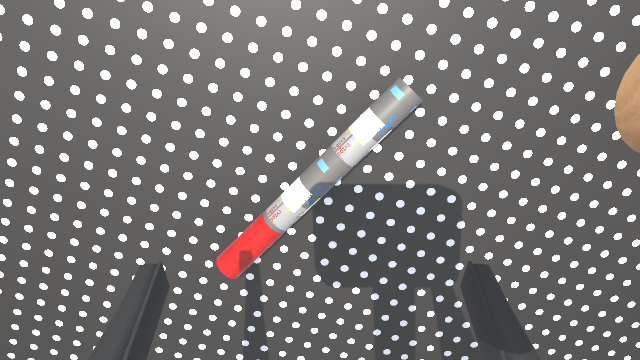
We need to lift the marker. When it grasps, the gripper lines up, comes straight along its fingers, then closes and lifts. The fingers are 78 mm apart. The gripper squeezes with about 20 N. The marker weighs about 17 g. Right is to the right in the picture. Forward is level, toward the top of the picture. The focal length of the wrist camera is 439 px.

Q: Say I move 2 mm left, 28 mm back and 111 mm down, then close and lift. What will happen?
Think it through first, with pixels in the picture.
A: Open fingertips: [236, 190] and [387, 190]
Their height above the table: 12 mm
Way in: clear.
The fingers overlap it by 6 mm from their tips.
They meet a corner or a slope.
That's too steep for friction to hold.
Answer: It slips out of the fingers as they lift.
